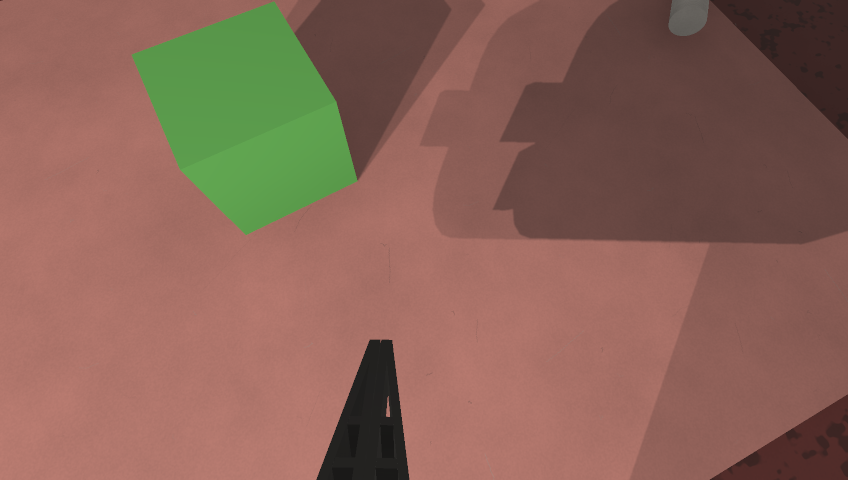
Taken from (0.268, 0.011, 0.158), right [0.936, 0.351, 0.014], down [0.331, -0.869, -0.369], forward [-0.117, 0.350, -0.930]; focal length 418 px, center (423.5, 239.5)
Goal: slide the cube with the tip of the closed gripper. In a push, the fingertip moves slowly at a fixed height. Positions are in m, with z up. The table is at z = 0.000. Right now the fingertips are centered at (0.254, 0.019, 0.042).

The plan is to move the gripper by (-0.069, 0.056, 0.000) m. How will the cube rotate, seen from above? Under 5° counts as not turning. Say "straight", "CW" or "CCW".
straight

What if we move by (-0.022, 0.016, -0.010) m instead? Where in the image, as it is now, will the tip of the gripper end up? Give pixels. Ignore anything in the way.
(339, 283)

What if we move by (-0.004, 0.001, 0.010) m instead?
(366, 340)
